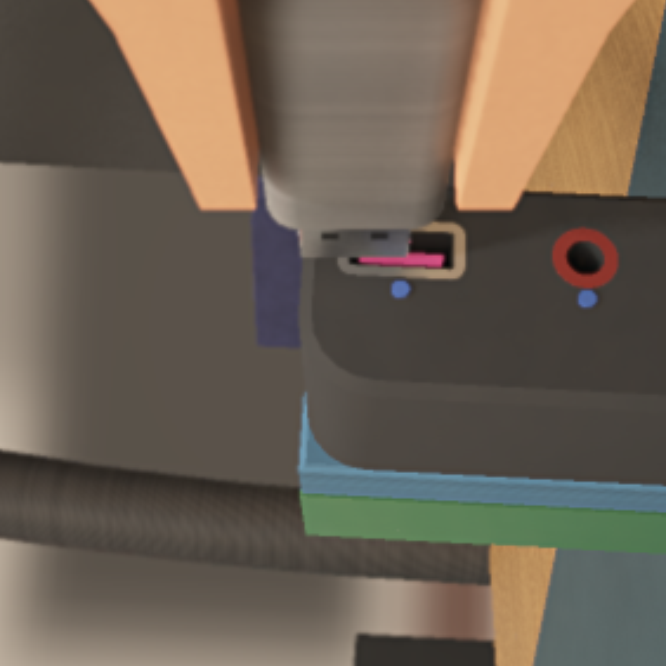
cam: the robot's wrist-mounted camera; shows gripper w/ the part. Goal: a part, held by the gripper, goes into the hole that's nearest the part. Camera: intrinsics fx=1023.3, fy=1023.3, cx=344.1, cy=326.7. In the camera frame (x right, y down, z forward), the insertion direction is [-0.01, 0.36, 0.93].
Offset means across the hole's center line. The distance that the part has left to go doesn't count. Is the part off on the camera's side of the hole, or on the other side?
the camera's side
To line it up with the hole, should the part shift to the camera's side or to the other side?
the other side
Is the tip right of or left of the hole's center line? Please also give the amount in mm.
left, 5.5 mm
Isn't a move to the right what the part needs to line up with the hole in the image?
Yes
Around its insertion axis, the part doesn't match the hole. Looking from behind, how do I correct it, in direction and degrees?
Clockwise by 3°
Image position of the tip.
(354, 240)
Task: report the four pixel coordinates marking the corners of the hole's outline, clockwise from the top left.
(349, 227), (455, 232), (454, 270), (347, 264)
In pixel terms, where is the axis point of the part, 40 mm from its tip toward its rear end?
(358, 13)
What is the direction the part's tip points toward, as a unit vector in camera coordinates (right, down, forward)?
[0.00, 0.36, 0.93]
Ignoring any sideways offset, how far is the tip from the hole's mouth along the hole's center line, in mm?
2.9 mm
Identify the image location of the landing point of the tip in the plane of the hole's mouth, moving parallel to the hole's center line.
(353, 251)
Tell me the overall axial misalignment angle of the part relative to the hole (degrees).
1 deg
